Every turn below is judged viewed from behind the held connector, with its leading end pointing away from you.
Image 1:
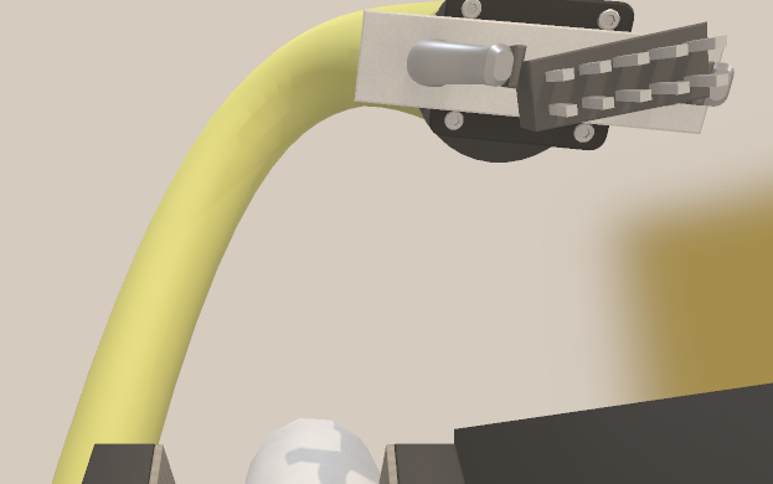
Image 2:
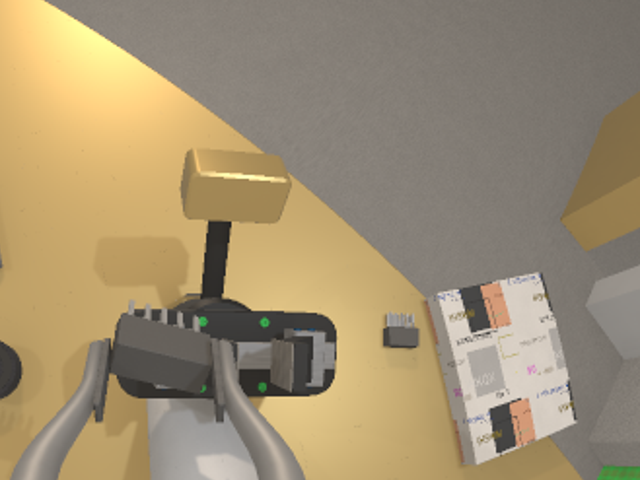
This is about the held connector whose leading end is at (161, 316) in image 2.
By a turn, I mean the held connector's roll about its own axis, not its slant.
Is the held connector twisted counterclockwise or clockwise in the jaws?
clockwise
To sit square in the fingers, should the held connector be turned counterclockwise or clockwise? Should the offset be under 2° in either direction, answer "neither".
counterclockwise
